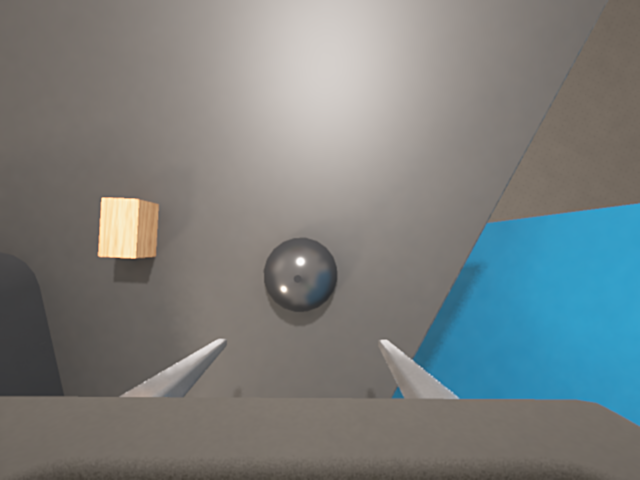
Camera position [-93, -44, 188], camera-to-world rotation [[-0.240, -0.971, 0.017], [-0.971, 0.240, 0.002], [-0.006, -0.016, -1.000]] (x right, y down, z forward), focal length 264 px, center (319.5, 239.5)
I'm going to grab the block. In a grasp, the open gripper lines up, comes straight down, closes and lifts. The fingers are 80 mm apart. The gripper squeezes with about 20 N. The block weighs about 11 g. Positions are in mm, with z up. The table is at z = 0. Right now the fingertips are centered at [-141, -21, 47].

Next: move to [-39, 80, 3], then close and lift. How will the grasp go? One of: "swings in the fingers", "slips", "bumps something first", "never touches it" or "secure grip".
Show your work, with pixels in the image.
Open fingertips: [77, 211] and [190, 212]
Their height above the table: 3 mm
Way in: clear.
The fingers overlap it by 18 mm from their tips.
Width at the pads: 23 mm
Once gripped, the pads press on it head-on.
Weight: about 11 g
Center of mass: [130, 228], 12 mm horizontally from the middle of where it's gripped
The pads can hold that.
Answer: secure grip

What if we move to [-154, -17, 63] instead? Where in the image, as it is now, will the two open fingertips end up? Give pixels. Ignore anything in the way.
[212, 386] and [383, 387]

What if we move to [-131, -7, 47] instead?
[197, 331] and [348, 331]

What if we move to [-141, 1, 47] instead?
[186, 352] and [337, 352]

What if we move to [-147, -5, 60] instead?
[188, 374] and [354, 375]

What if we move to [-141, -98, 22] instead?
[360, 297] and [488, 298]

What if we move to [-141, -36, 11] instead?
[267, 317] and [388, 317]
